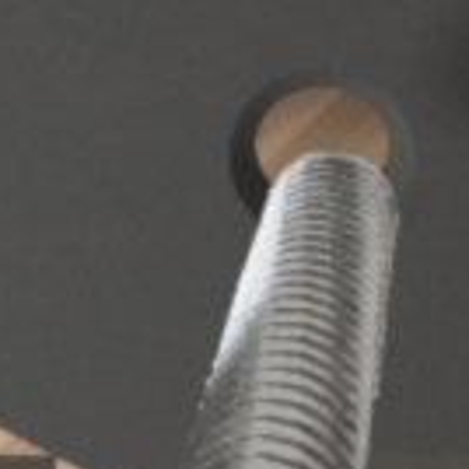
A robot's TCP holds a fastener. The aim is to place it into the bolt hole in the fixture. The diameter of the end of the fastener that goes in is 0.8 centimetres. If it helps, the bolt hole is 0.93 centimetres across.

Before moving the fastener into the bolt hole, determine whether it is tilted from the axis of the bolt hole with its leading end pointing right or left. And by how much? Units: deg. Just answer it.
Right, 5°
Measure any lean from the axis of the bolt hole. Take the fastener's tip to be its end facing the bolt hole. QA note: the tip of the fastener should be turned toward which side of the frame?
Left
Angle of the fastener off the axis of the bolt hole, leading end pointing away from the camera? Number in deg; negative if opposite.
0
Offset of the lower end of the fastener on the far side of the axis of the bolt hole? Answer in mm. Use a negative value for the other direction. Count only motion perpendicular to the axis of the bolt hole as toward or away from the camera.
-0.7
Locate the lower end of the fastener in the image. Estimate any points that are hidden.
[333, 207]
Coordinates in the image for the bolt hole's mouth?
[321, 158]
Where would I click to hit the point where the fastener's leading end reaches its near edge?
[334, 148]
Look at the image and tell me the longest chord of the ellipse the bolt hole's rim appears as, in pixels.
136 px
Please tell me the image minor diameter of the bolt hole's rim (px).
127 px
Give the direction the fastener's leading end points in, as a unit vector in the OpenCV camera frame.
[0.17, -0.26, 0.95]
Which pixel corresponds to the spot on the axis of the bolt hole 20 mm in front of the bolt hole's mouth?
[320, 275]
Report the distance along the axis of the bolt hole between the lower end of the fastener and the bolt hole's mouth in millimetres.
11.0 mm
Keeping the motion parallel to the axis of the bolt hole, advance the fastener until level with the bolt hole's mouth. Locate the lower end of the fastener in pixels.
[333, 149]
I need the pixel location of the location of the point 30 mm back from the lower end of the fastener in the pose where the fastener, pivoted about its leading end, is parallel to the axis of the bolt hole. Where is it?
[335, 450]
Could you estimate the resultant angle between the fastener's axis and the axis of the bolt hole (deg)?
5°
